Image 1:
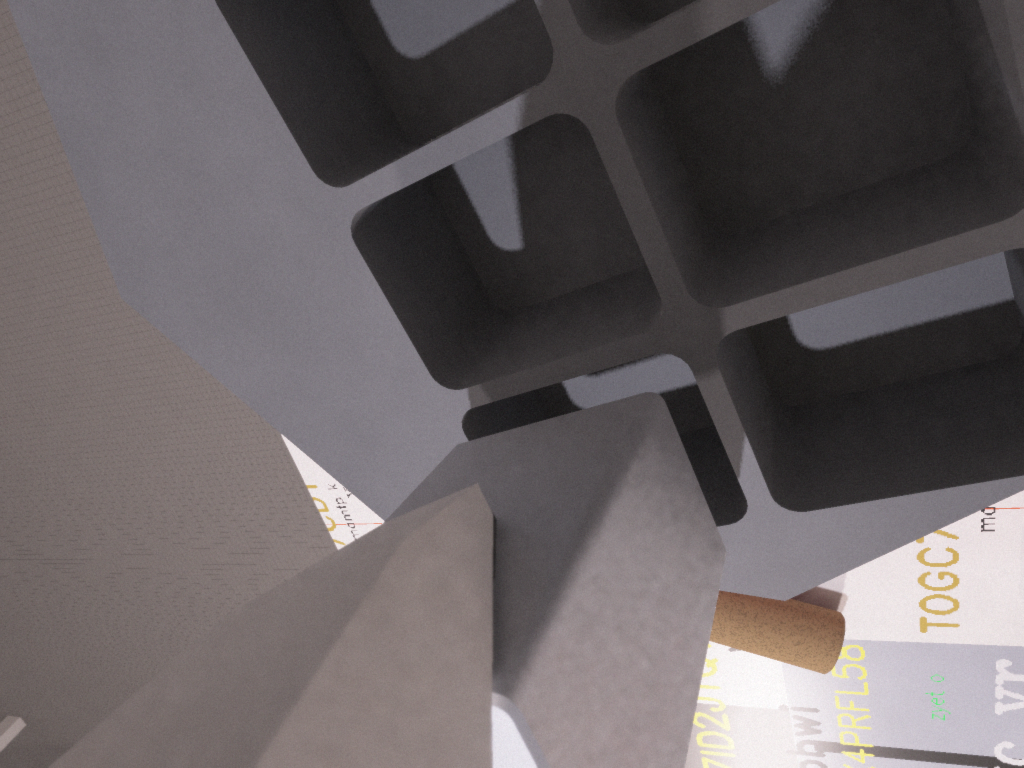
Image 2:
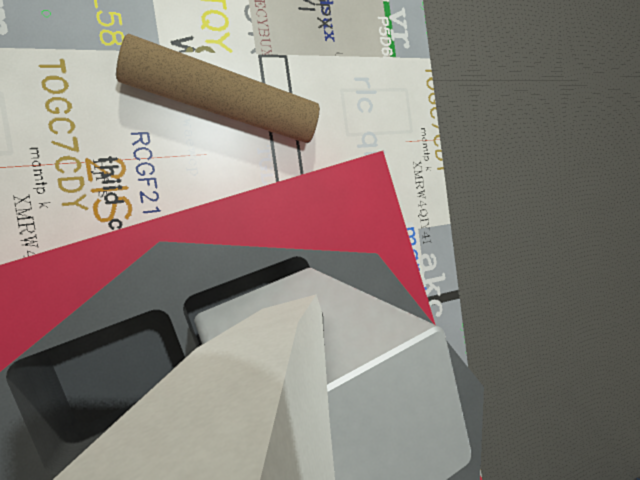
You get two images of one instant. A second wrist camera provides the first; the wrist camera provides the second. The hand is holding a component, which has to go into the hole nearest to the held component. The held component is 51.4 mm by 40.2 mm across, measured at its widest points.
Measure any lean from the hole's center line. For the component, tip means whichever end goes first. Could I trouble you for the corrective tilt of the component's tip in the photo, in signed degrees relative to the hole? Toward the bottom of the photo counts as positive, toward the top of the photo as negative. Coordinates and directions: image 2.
+6.8°
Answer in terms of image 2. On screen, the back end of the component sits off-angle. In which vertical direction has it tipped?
Down
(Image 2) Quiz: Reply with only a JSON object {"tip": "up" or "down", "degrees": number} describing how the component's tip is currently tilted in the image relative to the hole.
{"tip": "up", "degrees": 6.8}
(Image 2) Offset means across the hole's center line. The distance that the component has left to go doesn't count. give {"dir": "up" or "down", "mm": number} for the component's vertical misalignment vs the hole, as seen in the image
{"dir": "down", "mm": 1.2}
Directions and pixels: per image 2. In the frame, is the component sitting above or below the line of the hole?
Below
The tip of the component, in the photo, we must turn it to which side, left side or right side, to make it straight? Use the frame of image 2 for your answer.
right
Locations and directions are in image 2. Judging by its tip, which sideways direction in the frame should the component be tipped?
Right
